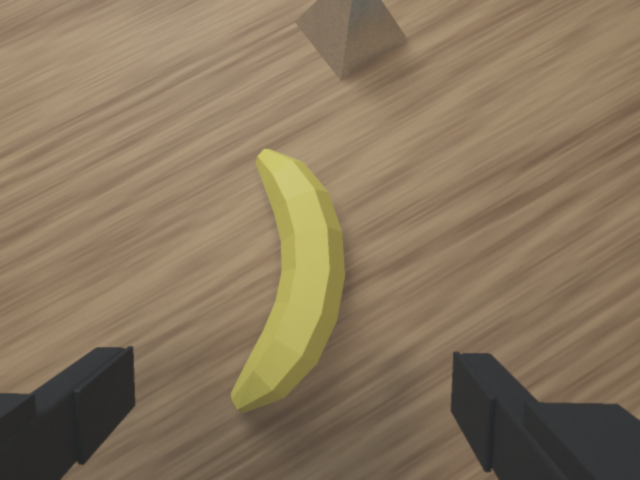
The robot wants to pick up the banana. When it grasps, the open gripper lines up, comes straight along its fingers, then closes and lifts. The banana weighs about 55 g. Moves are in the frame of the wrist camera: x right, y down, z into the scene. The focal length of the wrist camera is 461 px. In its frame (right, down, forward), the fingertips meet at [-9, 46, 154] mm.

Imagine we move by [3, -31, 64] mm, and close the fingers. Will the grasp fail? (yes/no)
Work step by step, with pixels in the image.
Open fingertips: [195, 270] and [419, 274]
Their height above the table: 10 mm
Way in: clear.
The fingers overlap it by 20 mm from their tips.
Width at the pads: 30 mm
Once gripped, the pads press on it about 5° from head-on.
Weight: about 55 g
Center of mass: [297, 272]
The pads can hold that.
Answer: no
